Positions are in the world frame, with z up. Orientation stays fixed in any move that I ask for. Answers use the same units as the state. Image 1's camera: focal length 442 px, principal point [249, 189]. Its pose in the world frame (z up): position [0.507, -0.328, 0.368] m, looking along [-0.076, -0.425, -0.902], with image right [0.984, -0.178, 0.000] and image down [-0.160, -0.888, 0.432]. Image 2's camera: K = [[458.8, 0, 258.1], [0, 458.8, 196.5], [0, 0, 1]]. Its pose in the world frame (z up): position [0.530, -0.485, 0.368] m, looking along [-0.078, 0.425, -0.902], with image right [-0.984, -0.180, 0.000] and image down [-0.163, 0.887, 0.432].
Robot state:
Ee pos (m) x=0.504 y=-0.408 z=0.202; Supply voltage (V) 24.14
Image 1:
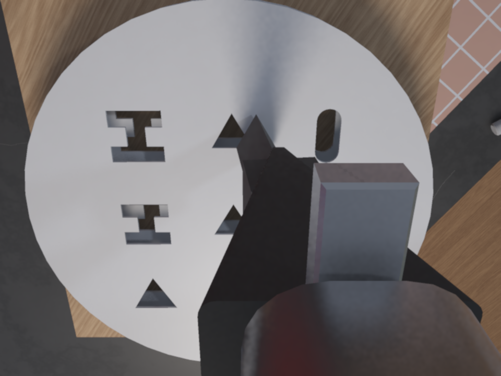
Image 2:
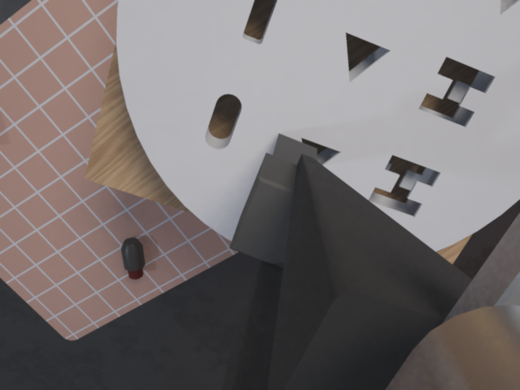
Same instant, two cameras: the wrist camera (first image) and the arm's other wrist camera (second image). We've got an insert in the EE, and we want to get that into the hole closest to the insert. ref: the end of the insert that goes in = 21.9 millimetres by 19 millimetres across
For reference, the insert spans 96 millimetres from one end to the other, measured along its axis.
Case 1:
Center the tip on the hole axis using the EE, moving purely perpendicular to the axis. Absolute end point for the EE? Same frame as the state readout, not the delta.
x=0.491 y=-0.407 z=0.202
